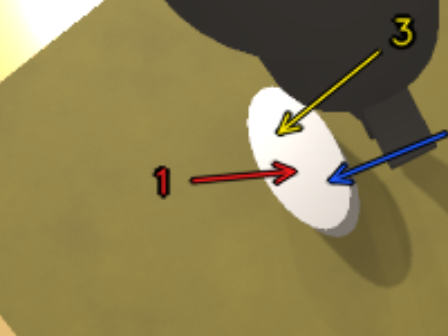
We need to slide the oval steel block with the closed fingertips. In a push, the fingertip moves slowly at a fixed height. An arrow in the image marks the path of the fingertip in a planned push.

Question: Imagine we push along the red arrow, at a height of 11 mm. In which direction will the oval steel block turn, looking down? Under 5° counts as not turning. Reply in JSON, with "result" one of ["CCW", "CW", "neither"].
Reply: {"result": "neither"}
